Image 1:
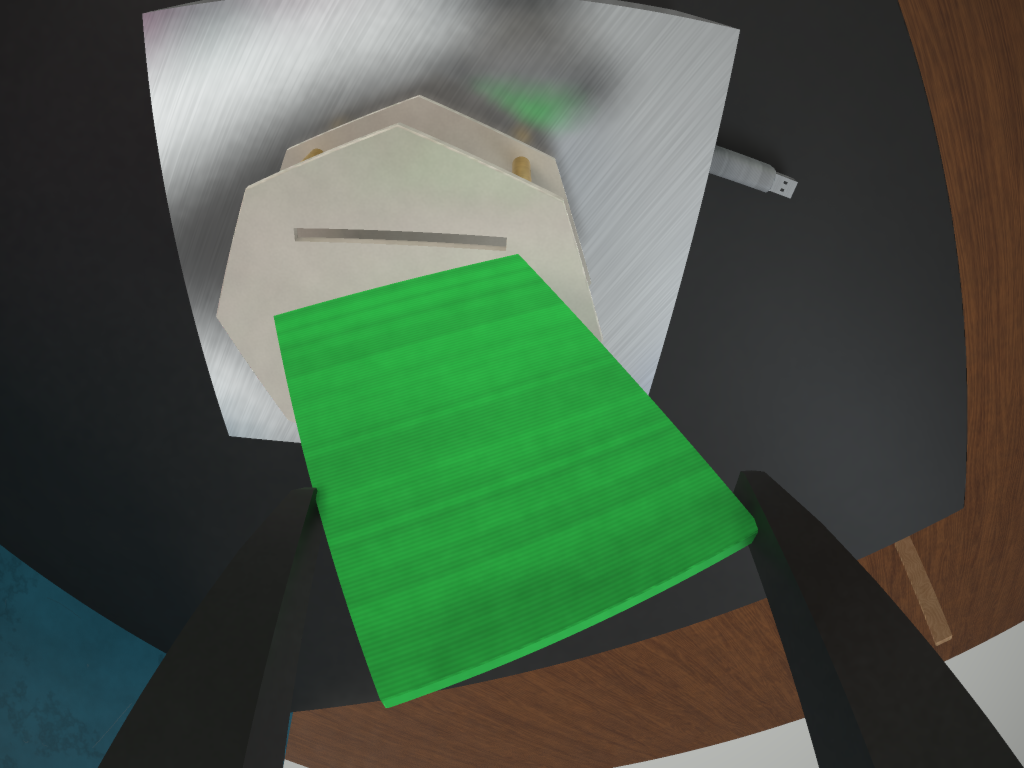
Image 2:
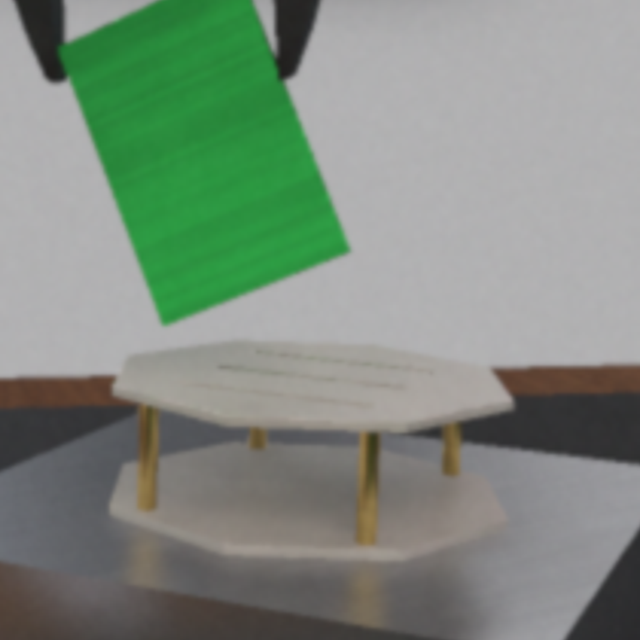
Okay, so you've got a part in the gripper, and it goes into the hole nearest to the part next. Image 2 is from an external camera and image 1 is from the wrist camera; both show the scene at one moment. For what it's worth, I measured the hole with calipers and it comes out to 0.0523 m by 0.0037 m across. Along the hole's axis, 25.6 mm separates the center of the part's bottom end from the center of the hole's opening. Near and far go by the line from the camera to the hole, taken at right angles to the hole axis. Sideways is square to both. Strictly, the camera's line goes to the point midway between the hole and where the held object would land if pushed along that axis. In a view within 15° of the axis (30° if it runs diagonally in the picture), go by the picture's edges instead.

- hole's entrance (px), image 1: (397, 237)
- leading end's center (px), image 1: (400, 287)
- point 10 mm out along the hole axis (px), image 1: (389, 257)
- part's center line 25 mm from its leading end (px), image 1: (441, 361)
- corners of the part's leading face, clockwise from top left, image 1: (273, 315), (517, 253), (517, 266), (277, 328)
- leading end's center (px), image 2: (255, 290)
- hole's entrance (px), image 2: (273, 394)
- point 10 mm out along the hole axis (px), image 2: (275, 354)
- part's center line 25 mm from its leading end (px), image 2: (219, 195)
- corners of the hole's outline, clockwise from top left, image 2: (174, 383), (180, 381), (377, 404), (372, 407)
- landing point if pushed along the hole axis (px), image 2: (252, 392)
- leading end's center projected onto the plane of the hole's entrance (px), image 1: (418, 233)
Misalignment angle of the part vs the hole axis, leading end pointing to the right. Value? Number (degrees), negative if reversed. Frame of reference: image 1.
-24
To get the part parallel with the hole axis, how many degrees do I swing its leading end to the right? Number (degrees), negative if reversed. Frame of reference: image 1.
24
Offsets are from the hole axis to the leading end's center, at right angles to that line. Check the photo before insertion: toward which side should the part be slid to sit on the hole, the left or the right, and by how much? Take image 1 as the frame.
The left, 4.3 mm
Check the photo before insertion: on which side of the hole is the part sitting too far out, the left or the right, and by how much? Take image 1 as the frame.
The right, 4.3 mm
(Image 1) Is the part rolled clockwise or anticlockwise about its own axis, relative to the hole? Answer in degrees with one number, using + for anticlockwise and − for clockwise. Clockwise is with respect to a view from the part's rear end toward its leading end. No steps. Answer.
5
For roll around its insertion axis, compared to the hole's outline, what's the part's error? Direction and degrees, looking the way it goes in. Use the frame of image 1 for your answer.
Counterclockwise 5°
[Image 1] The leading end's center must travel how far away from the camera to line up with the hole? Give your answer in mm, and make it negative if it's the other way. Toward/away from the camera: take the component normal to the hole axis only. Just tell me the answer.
3.0
